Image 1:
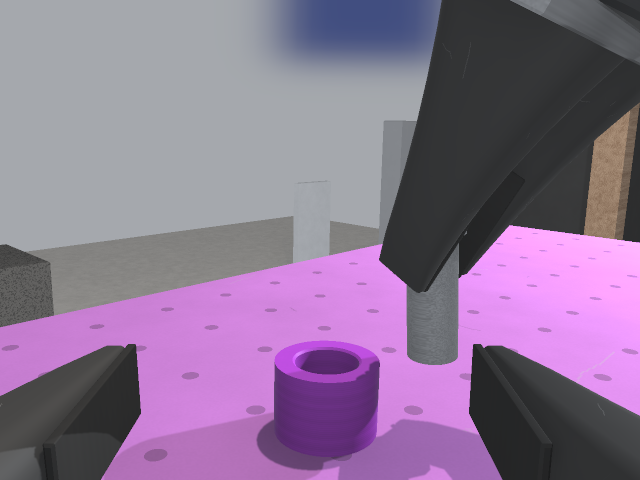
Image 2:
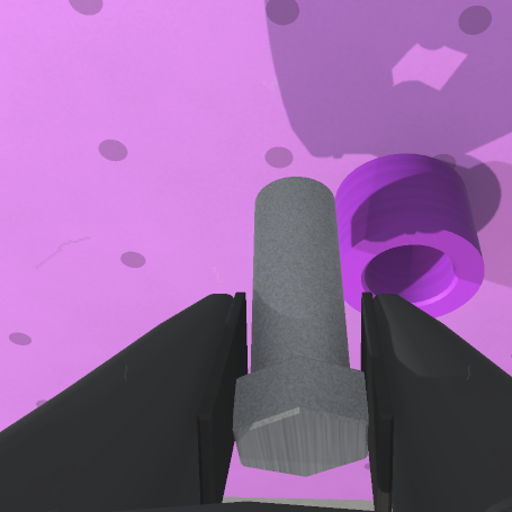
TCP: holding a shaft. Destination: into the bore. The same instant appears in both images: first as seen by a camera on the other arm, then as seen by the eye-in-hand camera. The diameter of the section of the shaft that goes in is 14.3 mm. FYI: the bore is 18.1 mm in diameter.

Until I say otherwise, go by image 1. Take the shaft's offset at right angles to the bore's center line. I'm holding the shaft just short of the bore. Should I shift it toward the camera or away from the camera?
I should shift it toward the camera.

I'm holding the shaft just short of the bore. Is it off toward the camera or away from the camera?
It's off away from the camera.

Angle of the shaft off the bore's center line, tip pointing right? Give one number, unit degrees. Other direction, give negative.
3

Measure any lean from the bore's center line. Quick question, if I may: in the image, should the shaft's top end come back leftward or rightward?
It should come back 3° rightward.
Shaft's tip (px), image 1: (432, 354)
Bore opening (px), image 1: (327, 359)
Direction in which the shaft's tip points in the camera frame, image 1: [0.04, 0.98, 0.20]
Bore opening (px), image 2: (409, 277)
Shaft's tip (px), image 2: (295, 205)
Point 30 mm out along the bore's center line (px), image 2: (427, 419)
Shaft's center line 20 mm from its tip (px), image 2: (298, 298)
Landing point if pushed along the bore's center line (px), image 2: (295, 202)
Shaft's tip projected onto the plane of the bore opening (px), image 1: (432, 356)
